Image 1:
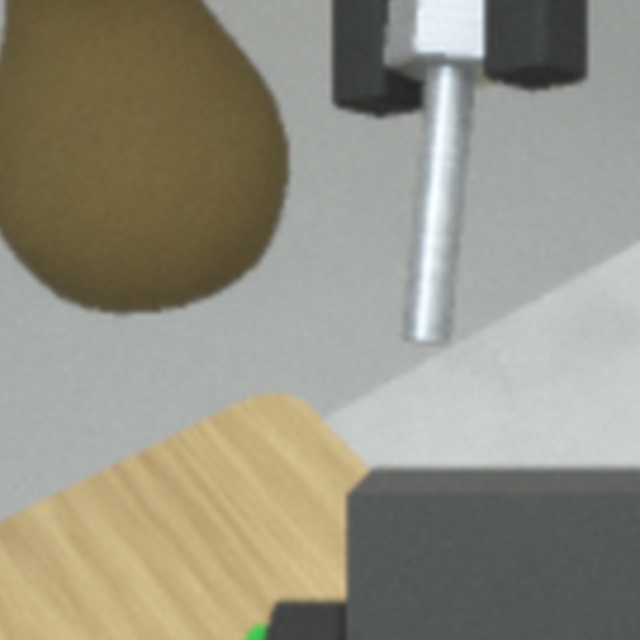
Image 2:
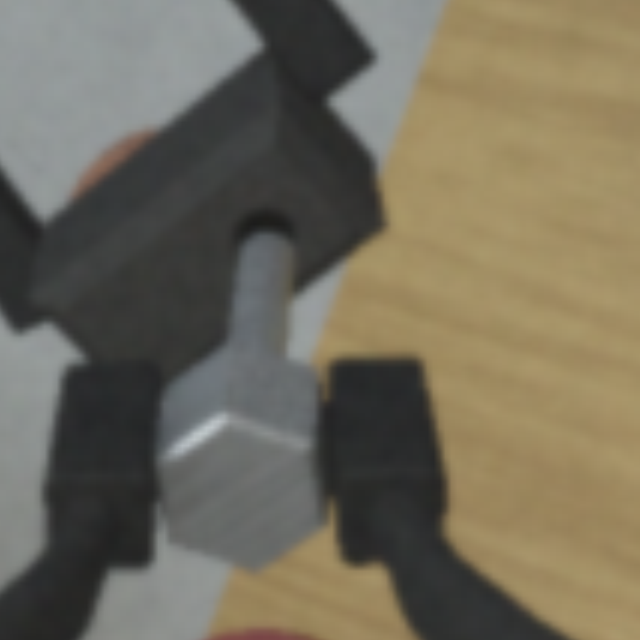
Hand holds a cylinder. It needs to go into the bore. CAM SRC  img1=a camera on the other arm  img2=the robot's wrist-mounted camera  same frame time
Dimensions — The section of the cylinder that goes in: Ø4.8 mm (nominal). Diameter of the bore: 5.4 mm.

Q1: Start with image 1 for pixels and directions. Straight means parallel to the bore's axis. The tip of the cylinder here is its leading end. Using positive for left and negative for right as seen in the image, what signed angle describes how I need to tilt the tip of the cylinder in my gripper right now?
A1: -5.4°

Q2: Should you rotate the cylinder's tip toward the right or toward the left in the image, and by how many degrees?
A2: Toward the right, 5.4°

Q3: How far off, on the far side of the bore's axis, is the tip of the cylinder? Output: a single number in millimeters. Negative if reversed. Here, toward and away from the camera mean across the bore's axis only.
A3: -2

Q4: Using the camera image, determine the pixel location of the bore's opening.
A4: [447, 466]

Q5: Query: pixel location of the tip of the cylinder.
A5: [425, 341]

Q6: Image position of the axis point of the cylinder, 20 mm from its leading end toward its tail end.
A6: [445, 135]

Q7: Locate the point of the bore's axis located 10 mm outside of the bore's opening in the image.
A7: [448, 363]

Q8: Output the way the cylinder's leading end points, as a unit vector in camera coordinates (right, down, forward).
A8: [-0.09, 0.99, -0.04]

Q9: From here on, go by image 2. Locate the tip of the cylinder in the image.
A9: [267, 258]

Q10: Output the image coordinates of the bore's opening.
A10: [265, 240]

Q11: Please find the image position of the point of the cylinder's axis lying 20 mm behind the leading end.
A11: [254, 373]

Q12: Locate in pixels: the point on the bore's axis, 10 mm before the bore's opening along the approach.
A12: [267, 284]

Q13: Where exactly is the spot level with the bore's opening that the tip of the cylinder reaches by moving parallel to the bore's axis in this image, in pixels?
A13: [265, 208]

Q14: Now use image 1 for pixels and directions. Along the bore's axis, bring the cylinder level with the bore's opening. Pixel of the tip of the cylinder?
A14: [425, 466]

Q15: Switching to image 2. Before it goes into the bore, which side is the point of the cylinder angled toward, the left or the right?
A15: It's angled toward the right.

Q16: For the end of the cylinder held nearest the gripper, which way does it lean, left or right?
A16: left
